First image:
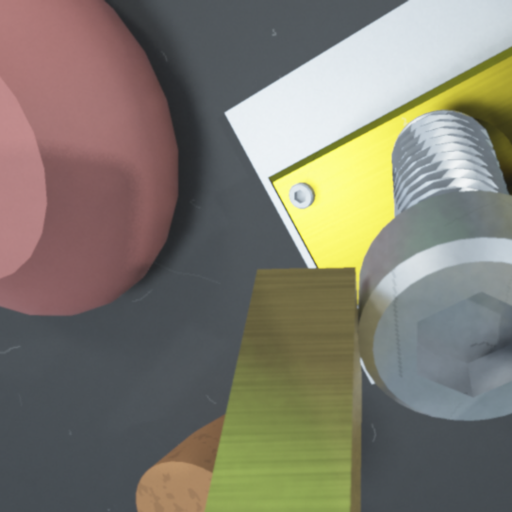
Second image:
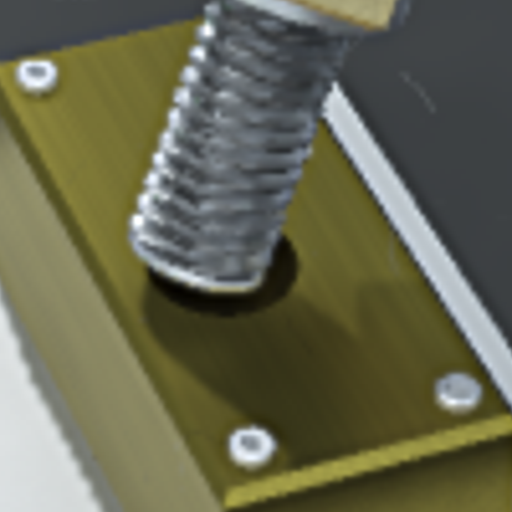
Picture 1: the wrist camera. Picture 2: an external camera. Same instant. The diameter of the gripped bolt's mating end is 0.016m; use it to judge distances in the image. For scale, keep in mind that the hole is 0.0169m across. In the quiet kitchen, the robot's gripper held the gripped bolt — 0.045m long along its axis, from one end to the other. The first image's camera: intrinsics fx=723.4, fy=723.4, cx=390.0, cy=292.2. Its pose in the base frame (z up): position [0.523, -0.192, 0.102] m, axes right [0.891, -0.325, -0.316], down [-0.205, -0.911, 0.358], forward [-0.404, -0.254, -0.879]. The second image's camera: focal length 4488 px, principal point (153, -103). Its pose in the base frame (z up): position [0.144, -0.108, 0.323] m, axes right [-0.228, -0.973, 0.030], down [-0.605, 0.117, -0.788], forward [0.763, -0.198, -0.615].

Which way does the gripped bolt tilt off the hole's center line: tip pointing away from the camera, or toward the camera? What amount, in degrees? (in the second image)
Toward, 19°

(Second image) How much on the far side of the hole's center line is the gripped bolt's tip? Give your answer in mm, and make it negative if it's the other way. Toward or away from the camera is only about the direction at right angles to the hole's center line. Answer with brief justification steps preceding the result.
The second image: tip at (194, 258), hole at (222, 263)
The first image: tip at (441, 156), hole at (465, 171)
Let g be the gap along the axis, d the offset away from the second image's camera, and s the offset to the right in the second image
s ≈ -3.0 mm
In the second image it looks 0.3 mm out along the axis: 0.74 g + 0.68 d = 0.3
In the first image it looks 1.1 mm out along the axis: 0.3 g - 0.71 d + 0.63 s = 1.1
Solving: g = 3.1 mm, d = -2.9 mm
=> -2.9

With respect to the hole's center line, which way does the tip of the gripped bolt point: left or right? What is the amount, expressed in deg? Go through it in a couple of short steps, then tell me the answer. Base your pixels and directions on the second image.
Tip at (194, 258)
30 mm back along its center line: (282, 12)
If it were straight, that would be at (204, 45)
The difference has a component of 76.6 px right
At about 9.53 px/mm, that's 76.6 / 9.53 = 8.0 mm
Its back end leans asin(8.0 / 30) = 15° that way, so its tip points left
=> Left, 15°

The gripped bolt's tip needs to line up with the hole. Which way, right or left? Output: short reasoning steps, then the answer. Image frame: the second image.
Tip at (194, 258), hole at (222, 263)
Gap along the axis ≈ 3.1 mm
Pushed straight in, it lands at (193, 280)
Its miss has a component of 27.9 px left
Scale that way ≈ 9.19 px/mm
Offset = 27.9 / 9.19 = 3.0 mm
=> Right
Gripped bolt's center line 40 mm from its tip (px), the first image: (471, 317)
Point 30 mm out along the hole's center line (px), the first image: (409, 223)
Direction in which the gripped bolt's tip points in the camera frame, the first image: [-0.02, -0.59, 0.81]
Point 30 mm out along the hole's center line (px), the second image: (233, 52)
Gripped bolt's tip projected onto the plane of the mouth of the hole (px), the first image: (446, 152)

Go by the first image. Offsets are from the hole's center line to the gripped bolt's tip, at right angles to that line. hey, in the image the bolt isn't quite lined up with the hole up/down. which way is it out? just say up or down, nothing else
up

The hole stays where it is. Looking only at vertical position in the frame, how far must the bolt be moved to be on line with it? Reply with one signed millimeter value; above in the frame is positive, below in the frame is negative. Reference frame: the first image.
-2.8 mm
